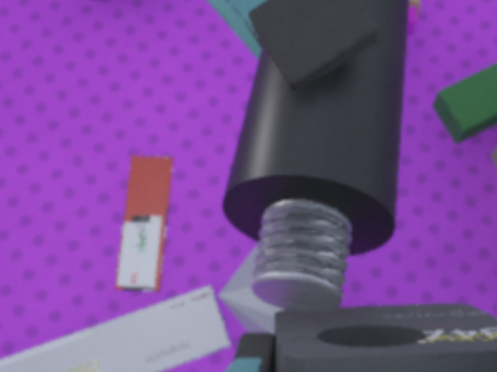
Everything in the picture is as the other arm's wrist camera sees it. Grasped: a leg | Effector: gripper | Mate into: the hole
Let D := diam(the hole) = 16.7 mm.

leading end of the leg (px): [296, 296]
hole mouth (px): [371, 335]
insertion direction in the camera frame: [0.02, 1.00, 0.02]
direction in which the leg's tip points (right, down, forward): [-0.13, 0.87, -0.47]
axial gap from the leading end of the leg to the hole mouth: 5 mm
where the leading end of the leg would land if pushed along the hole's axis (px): [296, 324]
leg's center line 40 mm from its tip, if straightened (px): [291, 52]
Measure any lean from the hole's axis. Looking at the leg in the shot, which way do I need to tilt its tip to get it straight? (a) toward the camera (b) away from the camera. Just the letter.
b
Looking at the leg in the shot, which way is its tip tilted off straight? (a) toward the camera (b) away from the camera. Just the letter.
a
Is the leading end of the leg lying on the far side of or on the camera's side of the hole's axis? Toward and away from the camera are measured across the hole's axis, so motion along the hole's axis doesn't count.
far side
